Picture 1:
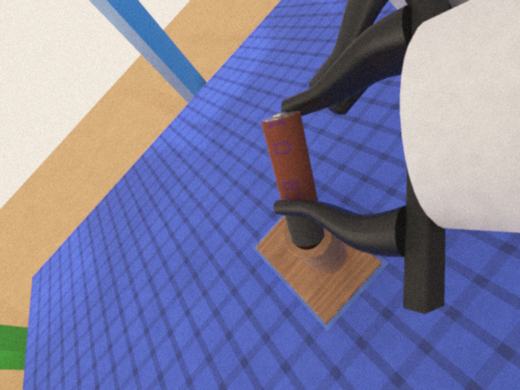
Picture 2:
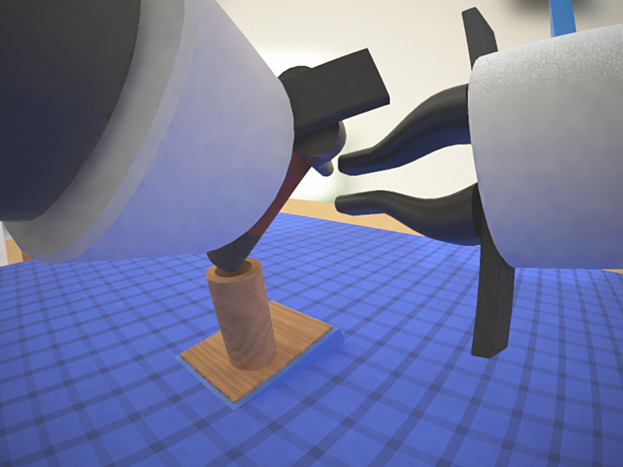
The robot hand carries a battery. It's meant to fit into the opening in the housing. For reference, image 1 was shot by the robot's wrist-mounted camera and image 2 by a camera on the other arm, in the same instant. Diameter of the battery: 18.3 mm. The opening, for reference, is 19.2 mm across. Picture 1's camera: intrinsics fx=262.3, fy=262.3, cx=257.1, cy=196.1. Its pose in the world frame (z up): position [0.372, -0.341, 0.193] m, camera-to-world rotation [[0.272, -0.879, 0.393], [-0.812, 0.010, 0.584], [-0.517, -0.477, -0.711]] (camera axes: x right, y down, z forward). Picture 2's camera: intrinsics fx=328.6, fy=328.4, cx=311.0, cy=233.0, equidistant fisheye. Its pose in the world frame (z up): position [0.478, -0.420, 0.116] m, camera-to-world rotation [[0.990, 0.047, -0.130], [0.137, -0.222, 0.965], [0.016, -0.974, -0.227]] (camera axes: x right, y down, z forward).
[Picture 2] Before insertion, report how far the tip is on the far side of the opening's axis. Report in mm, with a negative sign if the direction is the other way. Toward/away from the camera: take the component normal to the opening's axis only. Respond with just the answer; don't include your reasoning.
-0.9
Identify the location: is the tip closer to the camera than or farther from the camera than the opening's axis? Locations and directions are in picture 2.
Closer
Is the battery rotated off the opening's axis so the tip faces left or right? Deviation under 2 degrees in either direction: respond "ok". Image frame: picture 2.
Left
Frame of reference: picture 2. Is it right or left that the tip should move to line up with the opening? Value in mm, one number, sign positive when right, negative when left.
4.4
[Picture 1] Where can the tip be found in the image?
(307, 237)
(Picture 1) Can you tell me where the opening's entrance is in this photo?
(306, 233)
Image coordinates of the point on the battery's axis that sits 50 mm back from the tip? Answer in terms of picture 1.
(287, 147)
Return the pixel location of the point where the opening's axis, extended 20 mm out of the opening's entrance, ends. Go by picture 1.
(296, 222)
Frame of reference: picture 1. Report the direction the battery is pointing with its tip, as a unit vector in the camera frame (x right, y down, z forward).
[0.26, 0.90, 0.35]
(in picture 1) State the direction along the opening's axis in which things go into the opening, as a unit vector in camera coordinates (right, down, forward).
[0.42, 0.39, 0.82]
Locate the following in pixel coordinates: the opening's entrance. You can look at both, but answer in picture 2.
(233, 268)
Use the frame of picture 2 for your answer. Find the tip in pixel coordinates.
(222, 260)
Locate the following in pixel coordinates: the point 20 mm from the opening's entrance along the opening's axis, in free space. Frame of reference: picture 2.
(225, 230)
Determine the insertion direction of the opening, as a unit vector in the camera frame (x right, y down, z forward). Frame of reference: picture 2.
[0.09, 0.93, 0.35]
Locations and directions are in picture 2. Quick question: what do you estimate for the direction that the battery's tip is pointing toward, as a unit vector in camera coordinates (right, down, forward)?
[-0.59, 0.76, 0.27]
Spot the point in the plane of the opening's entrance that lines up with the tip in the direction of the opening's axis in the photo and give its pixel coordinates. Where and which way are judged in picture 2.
(224, 270)
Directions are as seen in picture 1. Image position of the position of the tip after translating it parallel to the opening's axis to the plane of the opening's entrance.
(310, 239)
